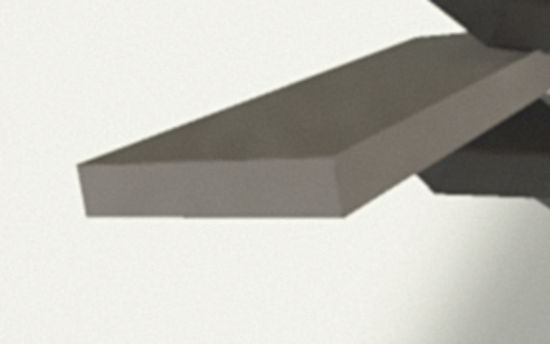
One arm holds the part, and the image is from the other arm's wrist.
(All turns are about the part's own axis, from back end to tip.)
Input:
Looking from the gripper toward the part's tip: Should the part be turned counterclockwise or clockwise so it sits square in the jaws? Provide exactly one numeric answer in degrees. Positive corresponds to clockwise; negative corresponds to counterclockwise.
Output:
-28

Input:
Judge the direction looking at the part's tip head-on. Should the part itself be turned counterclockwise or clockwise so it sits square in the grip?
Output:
Clockwise

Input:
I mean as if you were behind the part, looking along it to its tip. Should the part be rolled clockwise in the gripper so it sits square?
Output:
No

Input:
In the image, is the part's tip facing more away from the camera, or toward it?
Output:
Toward

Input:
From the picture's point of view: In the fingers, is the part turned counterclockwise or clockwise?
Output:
Counterclockwise
